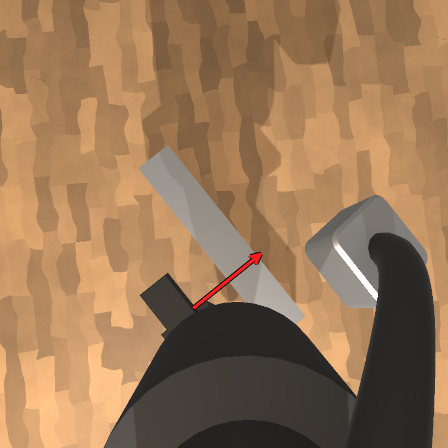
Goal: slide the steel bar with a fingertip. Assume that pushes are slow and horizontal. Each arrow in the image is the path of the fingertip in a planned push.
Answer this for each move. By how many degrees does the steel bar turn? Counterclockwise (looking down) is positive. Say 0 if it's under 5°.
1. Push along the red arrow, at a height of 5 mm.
25
